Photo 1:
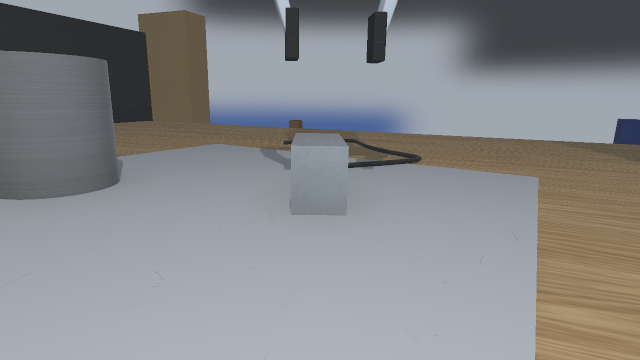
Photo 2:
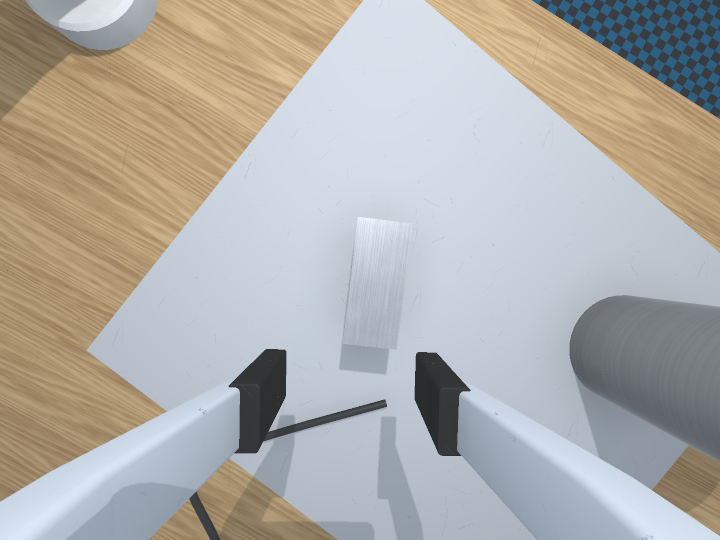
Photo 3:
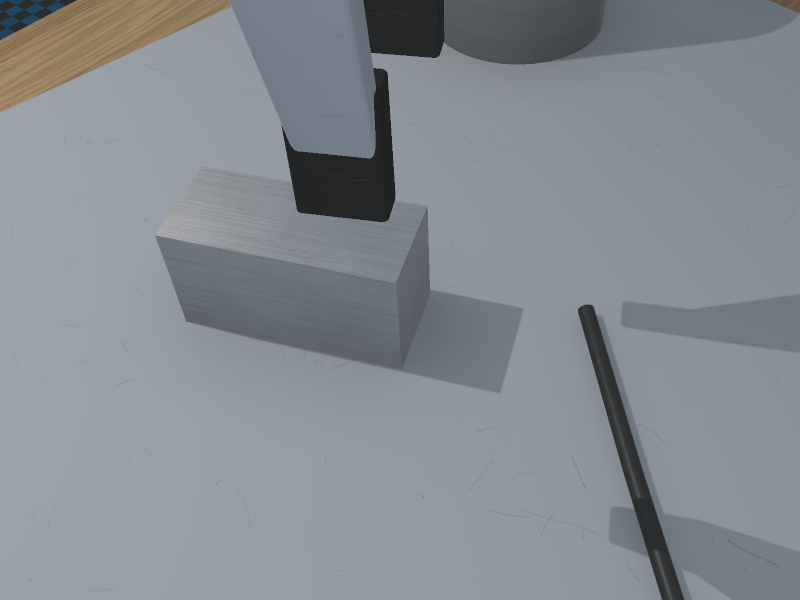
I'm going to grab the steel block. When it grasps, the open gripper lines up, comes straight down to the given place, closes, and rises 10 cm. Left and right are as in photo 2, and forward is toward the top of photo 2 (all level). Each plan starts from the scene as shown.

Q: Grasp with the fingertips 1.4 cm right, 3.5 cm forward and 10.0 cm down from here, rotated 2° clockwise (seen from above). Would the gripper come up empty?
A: No.

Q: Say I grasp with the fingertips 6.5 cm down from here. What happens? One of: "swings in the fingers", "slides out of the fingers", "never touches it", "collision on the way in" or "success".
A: collision on the way in

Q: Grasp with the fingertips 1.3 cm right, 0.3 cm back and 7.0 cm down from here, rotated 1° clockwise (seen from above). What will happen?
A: It swings in the fingers, since they grip too far from its center of mass.
